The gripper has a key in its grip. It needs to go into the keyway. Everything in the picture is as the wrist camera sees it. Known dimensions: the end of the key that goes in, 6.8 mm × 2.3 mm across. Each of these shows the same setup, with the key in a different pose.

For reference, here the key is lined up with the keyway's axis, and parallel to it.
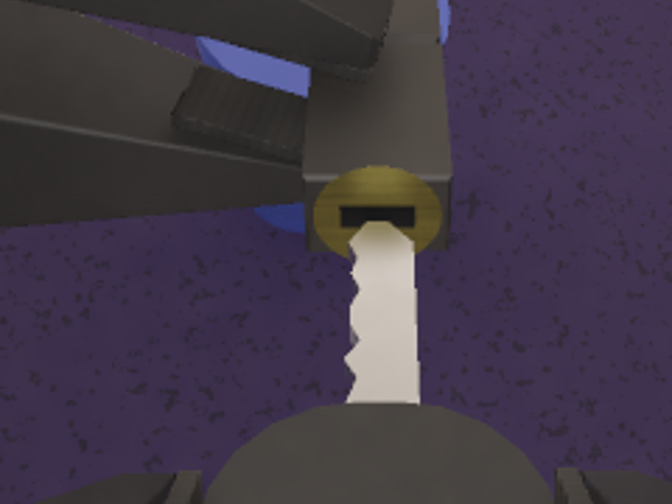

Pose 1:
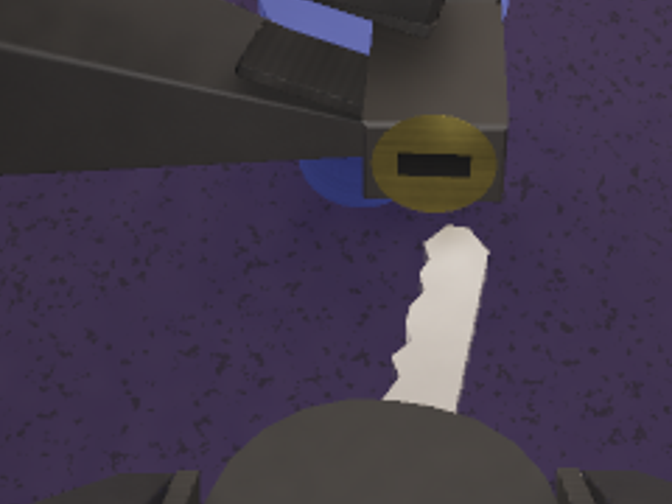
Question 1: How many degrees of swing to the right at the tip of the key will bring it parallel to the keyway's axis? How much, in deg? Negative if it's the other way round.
-9.1
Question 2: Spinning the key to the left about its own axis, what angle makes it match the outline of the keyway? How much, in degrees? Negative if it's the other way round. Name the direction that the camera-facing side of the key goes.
-0.5
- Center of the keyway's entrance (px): (433, 165)
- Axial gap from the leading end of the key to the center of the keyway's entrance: 8.2 mm

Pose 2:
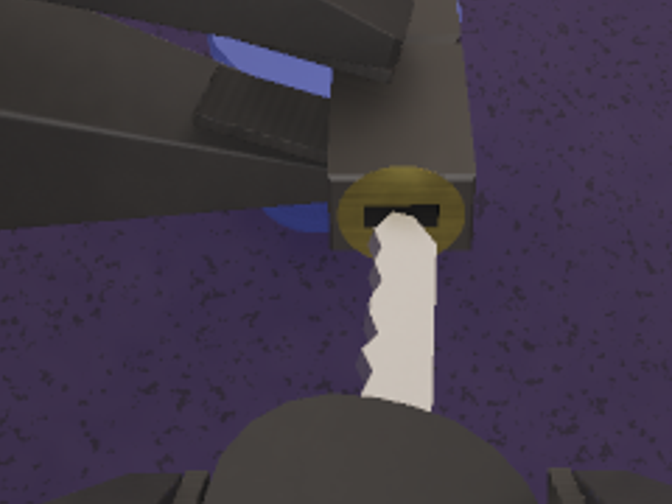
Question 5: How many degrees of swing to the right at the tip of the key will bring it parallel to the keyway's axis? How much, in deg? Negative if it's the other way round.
-3.7
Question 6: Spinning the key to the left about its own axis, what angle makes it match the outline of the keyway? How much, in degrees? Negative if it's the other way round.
15.9
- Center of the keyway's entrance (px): (401, 216)
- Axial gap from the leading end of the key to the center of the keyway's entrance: 2.7 mm

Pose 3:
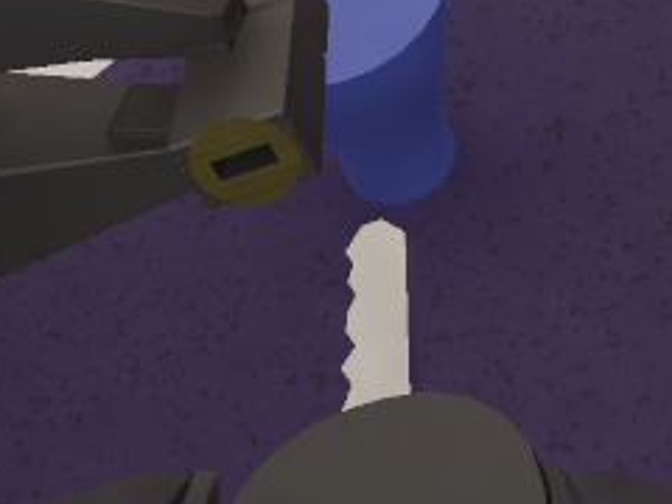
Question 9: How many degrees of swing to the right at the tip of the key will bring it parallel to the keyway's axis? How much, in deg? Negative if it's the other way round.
-0.2
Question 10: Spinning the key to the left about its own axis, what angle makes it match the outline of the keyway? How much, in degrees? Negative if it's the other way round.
-1.1
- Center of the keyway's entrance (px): (244, 161)
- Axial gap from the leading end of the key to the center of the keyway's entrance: 19.6 mm

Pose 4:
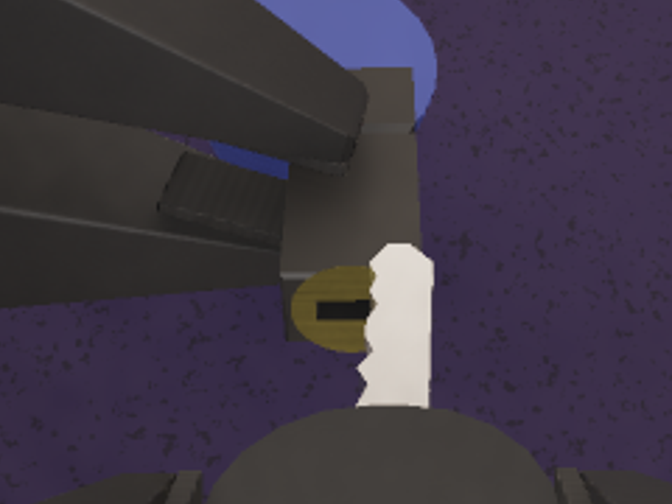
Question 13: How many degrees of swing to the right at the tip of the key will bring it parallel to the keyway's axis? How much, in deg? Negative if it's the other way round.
-3.4
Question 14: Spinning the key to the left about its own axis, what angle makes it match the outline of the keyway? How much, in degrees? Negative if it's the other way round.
-3.2
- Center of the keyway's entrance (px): (352, 310)
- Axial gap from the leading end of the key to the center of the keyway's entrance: 0.3 mm
